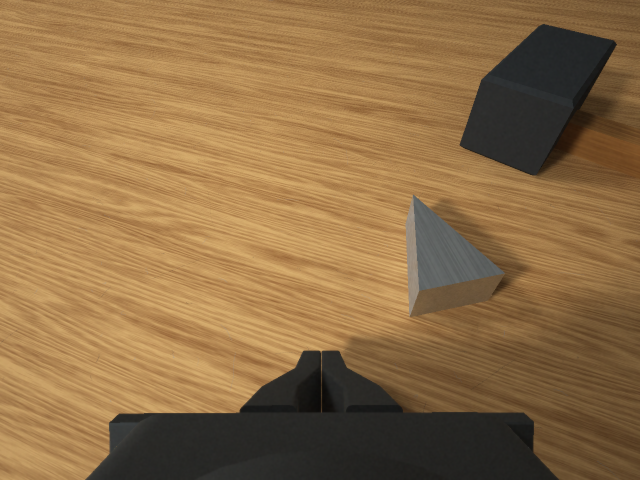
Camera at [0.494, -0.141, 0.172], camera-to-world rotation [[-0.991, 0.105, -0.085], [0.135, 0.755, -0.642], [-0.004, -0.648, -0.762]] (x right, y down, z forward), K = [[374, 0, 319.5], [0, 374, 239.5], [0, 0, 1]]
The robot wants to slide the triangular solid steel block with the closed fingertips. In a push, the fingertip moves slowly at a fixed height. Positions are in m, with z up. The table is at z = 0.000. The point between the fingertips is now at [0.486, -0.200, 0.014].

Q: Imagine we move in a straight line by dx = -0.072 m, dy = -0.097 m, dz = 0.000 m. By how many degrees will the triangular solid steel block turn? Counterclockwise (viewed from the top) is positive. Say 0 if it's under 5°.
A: -11

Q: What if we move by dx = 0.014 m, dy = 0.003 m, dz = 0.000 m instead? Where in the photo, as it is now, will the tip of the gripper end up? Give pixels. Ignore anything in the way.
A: [288, 386]

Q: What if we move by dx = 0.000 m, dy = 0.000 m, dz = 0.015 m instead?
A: [321, 361]

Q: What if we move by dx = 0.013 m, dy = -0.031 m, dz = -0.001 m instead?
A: [285, 315]

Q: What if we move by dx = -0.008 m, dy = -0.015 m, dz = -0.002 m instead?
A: [333, 342]
